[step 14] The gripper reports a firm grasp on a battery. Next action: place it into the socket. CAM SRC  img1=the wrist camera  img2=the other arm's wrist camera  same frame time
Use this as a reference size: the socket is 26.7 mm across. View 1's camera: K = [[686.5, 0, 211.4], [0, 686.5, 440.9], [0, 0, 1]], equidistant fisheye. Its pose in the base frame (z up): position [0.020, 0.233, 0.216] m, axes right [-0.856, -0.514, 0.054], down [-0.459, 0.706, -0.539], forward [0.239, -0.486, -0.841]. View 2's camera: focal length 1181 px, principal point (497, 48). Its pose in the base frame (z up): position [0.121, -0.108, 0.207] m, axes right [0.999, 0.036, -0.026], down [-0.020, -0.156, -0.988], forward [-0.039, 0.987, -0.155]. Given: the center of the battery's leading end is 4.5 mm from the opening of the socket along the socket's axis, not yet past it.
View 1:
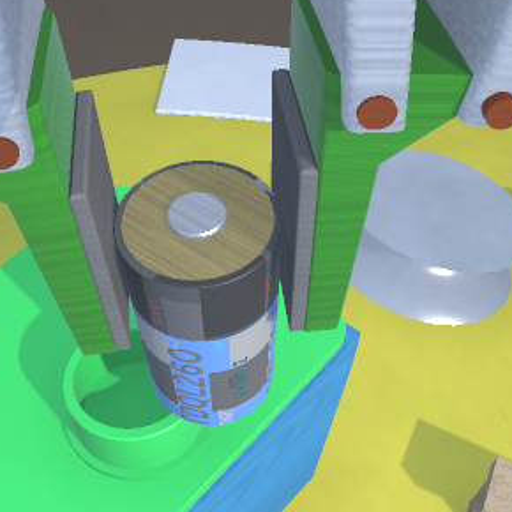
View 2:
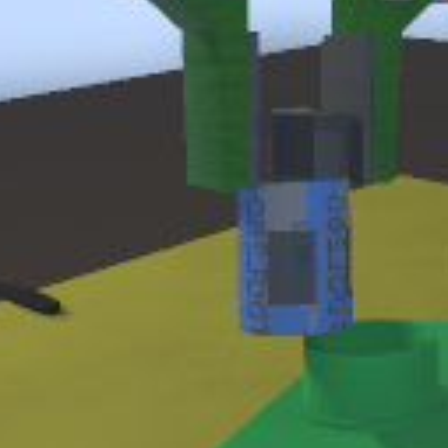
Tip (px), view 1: (212, 370)
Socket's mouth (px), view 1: (131, 376)
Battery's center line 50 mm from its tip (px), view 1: (197, 217)
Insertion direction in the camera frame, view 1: [0.01, 0.47, 0.88]
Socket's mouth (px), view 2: (371, 336)
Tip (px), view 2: (296, 326)
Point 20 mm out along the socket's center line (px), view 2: (370, 254)
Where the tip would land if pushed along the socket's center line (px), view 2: (296, 345)
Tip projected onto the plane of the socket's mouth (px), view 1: (212, 381)
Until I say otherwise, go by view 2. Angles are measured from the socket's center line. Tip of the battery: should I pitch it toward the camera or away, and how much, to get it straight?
Away, 6°
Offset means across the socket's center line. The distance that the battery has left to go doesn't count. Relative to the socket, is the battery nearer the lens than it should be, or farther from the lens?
Nearer
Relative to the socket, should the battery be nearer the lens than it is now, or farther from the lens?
Farther
